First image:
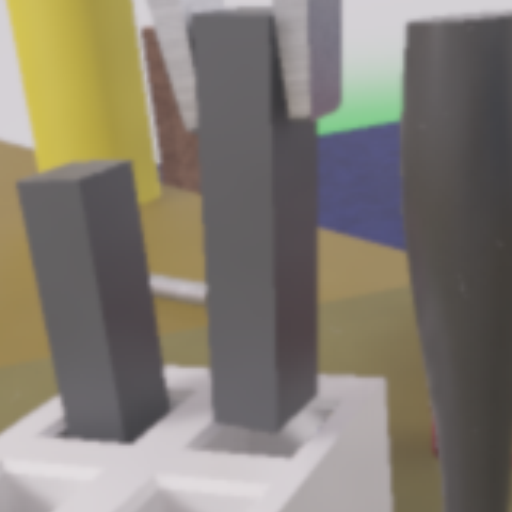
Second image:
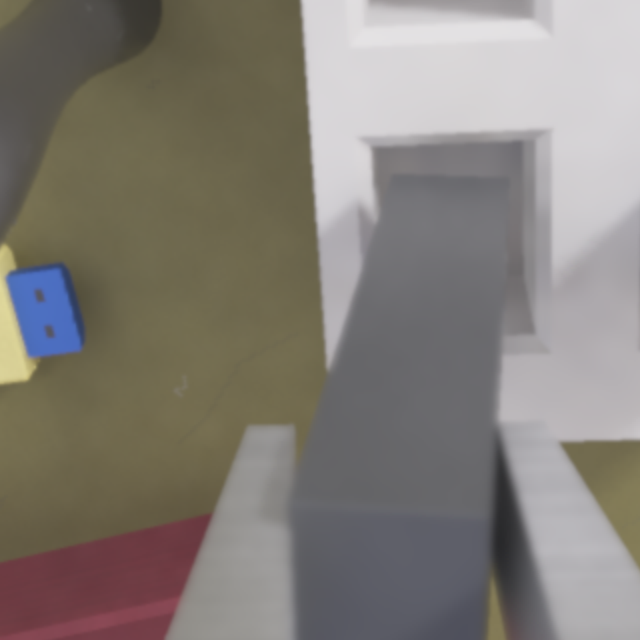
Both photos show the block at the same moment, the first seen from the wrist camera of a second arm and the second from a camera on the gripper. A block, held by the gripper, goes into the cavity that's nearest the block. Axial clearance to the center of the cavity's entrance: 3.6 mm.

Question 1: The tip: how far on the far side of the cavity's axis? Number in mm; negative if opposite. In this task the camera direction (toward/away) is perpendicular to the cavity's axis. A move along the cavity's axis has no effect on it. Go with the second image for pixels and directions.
-0.8

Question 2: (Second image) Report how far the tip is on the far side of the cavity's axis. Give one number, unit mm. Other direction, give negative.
-0.8

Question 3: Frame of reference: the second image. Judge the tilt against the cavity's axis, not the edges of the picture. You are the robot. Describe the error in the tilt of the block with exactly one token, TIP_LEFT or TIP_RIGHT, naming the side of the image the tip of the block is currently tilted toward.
TIP_RIGHT

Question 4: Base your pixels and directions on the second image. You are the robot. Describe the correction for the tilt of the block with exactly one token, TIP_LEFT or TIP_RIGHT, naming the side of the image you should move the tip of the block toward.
TIP_LEFT

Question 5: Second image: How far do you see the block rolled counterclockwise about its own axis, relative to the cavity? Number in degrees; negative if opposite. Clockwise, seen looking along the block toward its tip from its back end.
-3
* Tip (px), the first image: (266, 409)
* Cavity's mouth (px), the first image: (265, 423)
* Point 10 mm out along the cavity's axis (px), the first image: (260, 378)
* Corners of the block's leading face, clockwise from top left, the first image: (212, 422), (257, 385), (317, 396), (277, 434)
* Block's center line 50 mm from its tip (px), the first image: (260, 158)
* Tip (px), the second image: (448, 253)
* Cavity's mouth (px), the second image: (455, 248)
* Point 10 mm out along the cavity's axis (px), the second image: (458, 278)
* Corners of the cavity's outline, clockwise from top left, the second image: (369, 150), (537, 143), (537, 340), (379, 345)
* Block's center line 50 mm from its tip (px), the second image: (415, 457)
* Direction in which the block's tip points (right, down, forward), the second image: [0.13, -0.38, 0.91]
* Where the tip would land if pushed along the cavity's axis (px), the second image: (448, 243)
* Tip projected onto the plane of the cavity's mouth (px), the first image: (268, 424)
